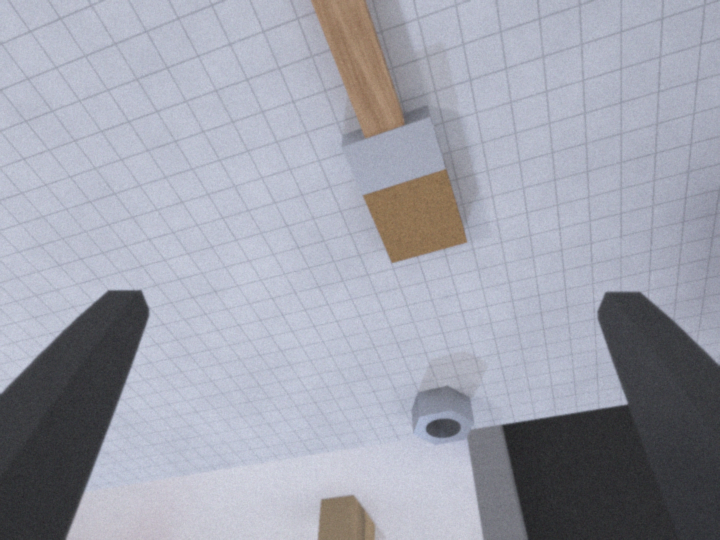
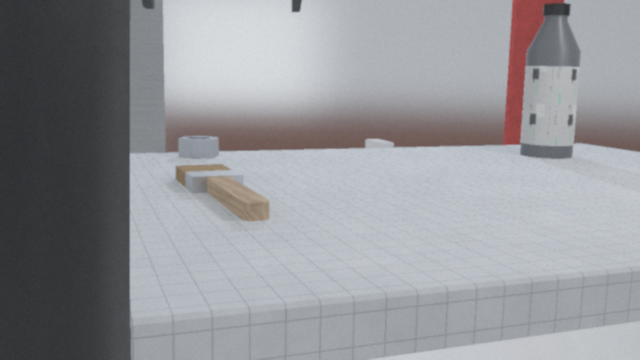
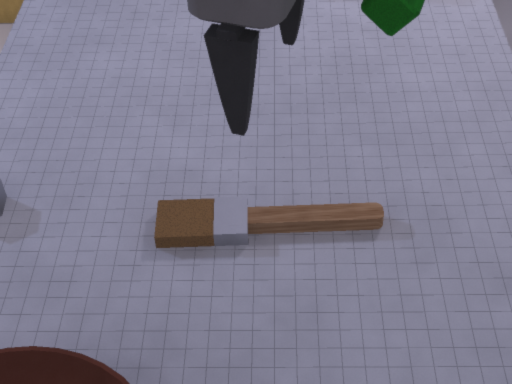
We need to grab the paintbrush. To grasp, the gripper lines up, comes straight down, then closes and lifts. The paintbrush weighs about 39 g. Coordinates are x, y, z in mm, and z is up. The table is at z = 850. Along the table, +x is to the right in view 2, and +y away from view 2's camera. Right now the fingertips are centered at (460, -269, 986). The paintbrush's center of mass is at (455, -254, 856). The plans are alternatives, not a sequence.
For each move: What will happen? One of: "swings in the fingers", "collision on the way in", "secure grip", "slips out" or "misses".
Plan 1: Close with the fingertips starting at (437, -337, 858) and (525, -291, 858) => secure grip
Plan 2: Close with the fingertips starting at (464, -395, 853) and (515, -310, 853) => slips out
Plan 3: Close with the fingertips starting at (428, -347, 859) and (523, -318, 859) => secure grip
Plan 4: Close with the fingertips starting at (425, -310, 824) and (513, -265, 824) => collision on the way in
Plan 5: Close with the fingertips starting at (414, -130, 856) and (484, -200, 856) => misses
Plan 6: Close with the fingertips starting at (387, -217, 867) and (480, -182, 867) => misses
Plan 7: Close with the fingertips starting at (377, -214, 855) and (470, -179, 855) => secure grip
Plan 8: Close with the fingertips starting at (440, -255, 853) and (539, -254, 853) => collision on the way in
